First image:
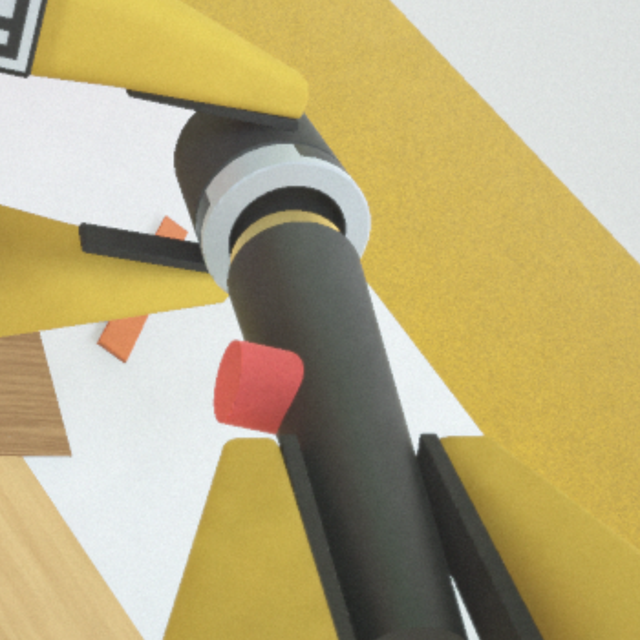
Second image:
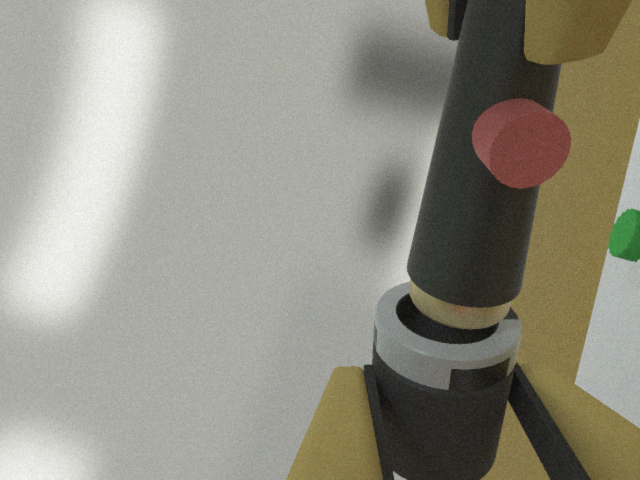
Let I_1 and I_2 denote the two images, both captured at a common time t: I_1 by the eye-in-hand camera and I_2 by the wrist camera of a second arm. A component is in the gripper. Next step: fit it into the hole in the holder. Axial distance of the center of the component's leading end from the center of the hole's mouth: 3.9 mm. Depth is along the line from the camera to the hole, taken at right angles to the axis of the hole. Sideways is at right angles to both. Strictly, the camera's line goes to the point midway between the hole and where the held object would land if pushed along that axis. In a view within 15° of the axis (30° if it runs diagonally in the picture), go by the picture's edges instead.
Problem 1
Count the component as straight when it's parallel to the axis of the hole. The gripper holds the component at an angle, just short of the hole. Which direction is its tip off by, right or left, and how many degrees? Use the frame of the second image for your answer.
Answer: Left, 3.1 degrees

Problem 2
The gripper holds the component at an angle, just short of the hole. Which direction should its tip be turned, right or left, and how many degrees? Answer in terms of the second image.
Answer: Right, 3.1 degrees

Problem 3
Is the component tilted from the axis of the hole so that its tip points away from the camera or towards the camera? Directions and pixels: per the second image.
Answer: away
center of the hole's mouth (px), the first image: (287, 238)
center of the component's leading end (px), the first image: (287, 258)
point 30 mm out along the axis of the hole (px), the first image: (341, 342)
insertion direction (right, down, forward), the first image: [-0.10, -0.50, 0.86]
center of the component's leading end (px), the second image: (457, 298)
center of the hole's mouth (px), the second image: (446, 313)
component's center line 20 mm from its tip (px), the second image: (475, 212)
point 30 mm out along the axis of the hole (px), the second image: (463, 176)
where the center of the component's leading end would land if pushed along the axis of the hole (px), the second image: (455, 314)
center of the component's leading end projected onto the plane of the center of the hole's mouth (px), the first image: (282, 247)
